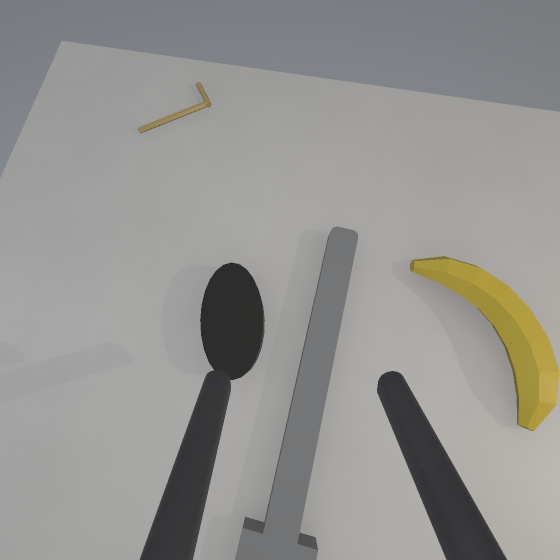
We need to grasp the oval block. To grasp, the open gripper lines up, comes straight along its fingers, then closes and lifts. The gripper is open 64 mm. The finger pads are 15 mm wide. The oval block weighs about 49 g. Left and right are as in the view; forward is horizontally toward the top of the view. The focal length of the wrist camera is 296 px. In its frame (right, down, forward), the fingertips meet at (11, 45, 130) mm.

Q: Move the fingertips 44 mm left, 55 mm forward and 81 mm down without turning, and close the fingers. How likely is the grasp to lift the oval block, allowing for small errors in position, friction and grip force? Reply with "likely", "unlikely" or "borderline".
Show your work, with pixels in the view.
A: Open fingertips: (193, 294) and (279, 294)
Their height above the table: 10 mm
Way in: clear.
The fingers overlap it by 17 mm from their tips.
Width at the pads: 42 mm
Once gripped, the pads press on it about 10° from head-on.
Weight: about 49 g
Center of mass: (233, 320)
The pads can hold that.
Answer: likely
